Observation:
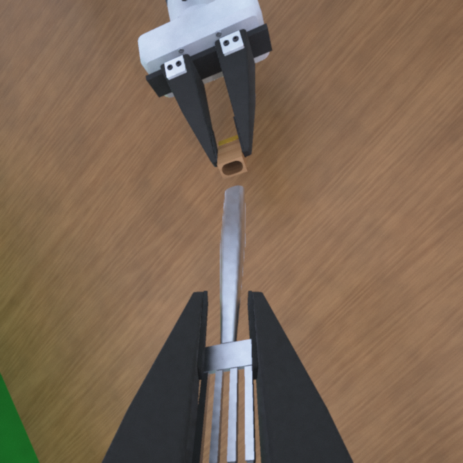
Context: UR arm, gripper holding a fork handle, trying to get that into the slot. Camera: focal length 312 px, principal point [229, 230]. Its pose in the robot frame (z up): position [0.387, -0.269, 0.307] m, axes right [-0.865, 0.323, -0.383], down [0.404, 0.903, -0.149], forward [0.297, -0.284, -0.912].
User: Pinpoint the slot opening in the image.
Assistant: [232, 168]
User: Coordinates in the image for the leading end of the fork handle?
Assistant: [235, 188]
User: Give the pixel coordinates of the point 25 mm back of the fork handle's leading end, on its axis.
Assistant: [234, 208]
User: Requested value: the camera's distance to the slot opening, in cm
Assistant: 23.7 cm
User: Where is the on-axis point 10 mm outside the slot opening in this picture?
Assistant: [232, 174]
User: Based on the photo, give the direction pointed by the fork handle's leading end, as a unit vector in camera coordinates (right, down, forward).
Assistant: [0.03, -0.59, 0.81]
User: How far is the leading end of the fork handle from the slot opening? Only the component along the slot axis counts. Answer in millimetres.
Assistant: 24.2 mm
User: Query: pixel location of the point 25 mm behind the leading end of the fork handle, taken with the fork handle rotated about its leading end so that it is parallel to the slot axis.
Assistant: [235, 208]
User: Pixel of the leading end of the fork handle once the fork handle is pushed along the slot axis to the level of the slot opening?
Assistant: [234, 173]
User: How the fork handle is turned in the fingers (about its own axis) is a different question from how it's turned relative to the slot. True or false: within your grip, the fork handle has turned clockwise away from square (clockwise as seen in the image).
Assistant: False
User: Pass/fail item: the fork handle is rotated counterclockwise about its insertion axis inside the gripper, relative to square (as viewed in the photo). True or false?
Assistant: True
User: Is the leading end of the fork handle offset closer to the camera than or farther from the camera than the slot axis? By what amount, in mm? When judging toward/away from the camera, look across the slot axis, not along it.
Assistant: 4.2 mm farther
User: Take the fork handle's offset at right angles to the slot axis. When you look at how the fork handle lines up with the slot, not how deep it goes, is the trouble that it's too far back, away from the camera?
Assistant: Yes
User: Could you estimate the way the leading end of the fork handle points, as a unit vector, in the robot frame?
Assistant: [-0.03, -0.75, -0.66]
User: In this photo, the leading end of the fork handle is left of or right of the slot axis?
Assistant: Right
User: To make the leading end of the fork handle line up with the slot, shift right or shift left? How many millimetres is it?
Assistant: 1.4 mm left
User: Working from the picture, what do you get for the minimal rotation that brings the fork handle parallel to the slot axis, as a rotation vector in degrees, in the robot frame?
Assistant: [-2, -1, 1]
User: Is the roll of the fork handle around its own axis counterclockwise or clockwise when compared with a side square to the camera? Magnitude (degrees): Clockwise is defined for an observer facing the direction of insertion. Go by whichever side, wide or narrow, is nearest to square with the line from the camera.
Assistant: 20° counterclockwise
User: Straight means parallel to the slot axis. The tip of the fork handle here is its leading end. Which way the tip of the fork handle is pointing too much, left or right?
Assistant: It points too much to the right.
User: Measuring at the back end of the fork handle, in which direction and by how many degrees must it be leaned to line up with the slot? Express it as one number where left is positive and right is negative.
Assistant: -2°
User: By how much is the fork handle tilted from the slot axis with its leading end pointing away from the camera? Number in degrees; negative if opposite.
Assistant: +1
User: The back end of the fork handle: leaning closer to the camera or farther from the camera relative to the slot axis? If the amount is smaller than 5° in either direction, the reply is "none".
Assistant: none
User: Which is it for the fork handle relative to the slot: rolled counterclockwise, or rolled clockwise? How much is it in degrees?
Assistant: 2° clockwise
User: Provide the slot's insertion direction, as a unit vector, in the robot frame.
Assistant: [0.00, -0.77, -0.64]
